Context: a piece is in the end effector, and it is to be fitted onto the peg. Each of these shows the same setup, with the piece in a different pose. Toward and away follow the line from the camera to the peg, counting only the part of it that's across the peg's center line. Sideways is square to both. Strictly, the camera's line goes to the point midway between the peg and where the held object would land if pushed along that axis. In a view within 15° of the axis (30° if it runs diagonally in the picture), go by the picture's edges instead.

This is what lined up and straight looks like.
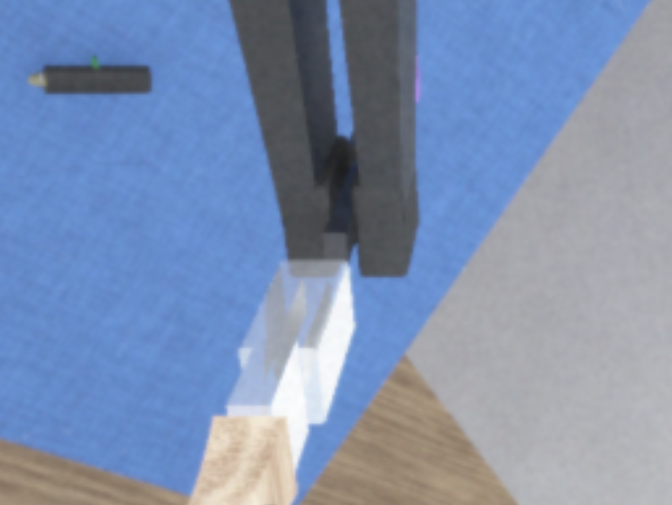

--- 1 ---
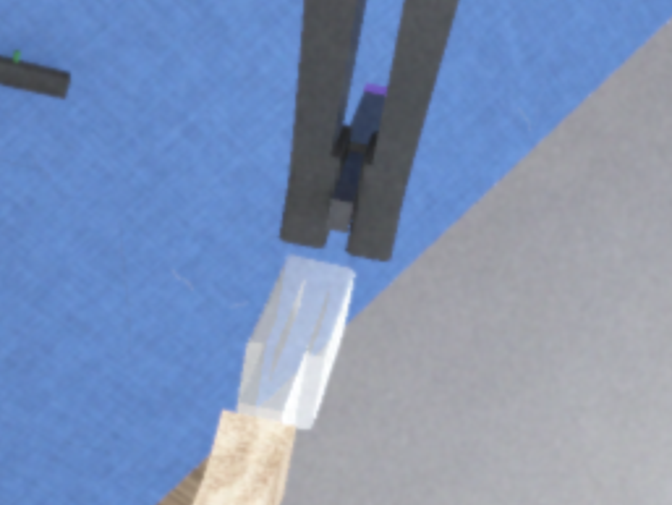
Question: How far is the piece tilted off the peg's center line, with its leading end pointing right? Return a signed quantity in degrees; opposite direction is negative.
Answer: 1
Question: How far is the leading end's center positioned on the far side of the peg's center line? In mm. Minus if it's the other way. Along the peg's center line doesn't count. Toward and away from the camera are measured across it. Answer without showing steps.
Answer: 3
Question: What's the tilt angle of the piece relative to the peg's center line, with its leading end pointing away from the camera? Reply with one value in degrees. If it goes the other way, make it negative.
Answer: -8
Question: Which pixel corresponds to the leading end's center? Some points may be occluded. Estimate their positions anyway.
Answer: (315, 294)
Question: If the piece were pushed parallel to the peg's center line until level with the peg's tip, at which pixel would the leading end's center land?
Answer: (335, 235)

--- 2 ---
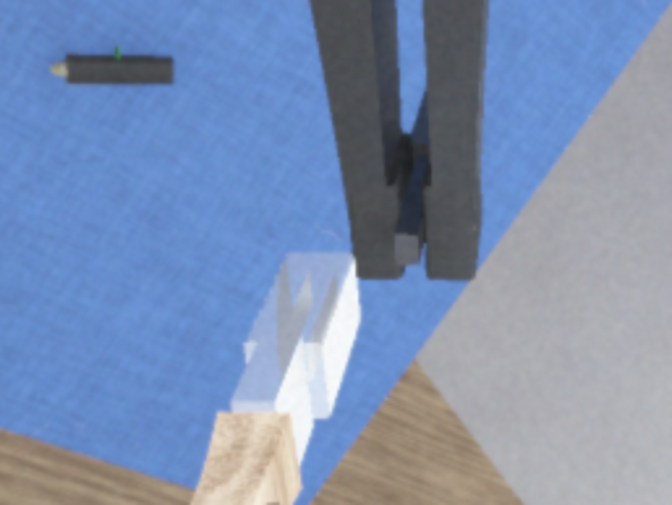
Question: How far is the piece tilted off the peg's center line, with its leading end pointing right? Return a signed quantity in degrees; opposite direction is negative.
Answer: 0
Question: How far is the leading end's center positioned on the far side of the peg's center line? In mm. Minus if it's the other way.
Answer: 4
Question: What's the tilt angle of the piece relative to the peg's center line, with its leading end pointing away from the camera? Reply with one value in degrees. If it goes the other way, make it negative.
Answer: -1
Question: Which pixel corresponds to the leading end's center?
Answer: (324, 287)
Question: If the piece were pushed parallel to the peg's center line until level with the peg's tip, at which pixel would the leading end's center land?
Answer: (336, 254)

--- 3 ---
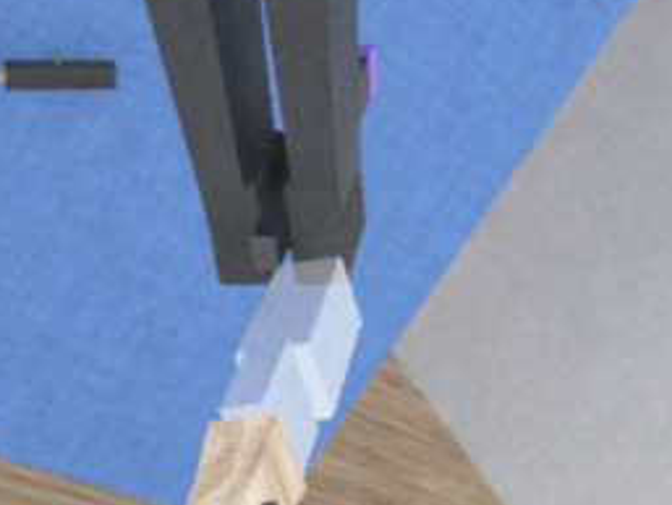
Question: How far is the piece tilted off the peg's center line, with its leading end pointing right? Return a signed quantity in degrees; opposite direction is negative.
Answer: 0
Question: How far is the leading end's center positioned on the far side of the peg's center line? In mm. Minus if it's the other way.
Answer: 2
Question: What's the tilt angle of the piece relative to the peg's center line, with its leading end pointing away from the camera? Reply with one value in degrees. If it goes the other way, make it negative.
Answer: 0
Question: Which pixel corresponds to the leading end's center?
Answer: (319, 294)
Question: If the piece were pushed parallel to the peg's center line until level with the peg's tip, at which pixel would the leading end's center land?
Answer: (320, 293)

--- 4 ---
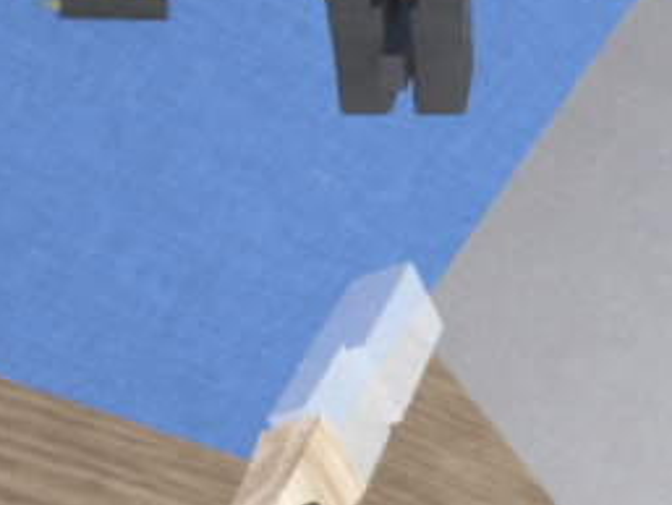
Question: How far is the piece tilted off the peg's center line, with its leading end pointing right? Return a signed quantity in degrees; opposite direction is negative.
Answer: 8
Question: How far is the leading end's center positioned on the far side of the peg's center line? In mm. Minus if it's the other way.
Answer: 27
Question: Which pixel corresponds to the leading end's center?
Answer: (398, 303)
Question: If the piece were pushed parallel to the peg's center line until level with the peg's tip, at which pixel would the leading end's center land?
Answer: (411, 250)

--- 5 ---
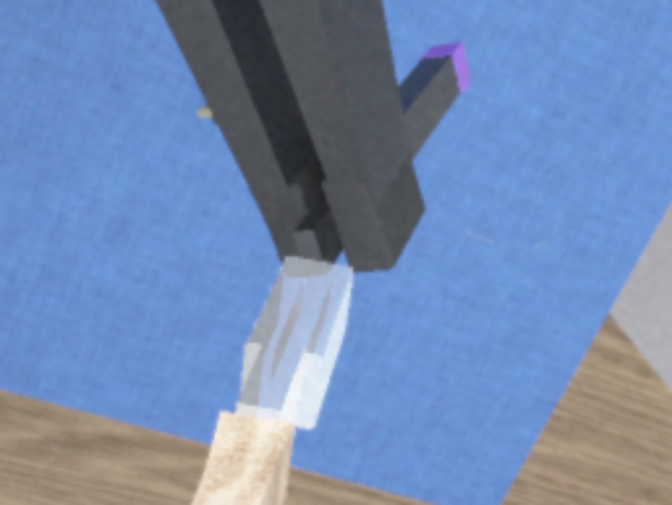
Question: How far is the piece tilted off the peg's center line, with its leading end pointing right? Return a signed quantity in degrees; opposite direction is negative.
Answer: -7
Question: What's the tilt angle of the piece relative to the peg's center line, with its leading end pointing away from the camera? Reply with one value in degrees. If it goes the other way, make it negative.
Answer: 7
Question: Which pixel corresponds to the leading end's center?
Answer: (316, 294)
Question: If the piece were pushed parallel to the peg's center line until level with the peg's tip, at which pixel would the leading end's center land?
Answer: (347, 251)

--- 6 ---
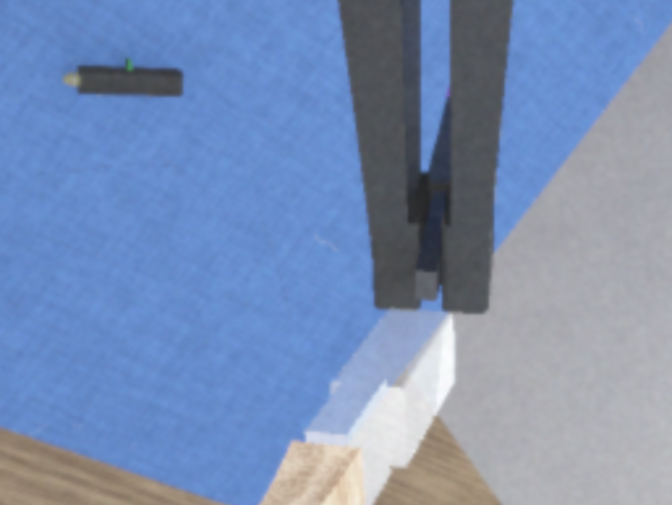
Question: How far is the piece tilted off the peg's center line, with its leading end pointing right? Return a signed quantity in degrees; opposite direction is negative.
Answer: 11
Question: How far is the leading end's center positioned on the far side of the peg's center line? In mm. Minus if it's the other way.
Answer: -1
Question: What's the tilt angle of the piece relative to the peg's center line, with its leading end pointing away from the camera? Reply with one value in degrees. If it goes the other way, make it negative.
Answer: 4
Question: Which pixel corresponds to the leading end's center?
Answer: (421, 345)
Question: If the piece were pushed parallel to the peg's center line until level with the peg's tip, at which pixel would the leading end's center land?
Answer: (434, 280)

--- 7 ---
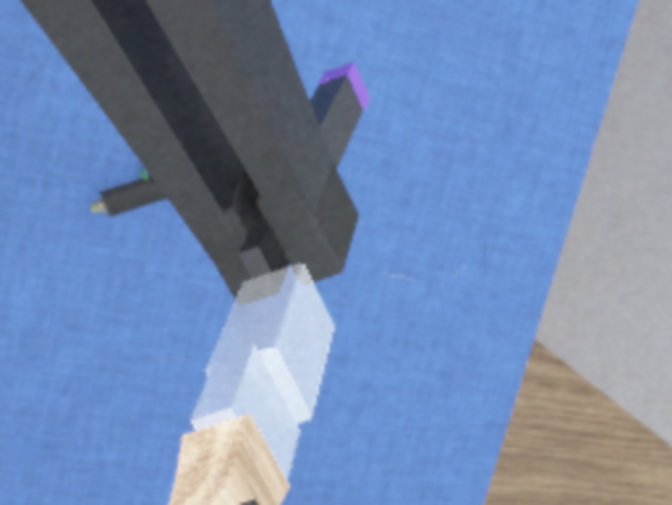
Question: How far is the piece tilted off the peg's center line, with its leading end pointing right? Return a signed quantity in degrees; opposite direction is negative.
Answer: -2
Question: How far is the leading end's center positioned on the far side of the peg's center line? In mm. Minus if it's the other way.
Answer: -5
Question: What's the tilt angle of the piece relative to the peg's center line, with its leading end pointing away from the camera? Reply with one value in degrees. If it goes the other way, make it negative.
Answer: 3
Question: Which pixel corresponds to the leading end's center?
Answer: (289, 304)
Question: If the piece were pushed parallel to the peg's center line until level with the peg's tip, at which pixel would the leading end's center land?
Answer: (308, 258)
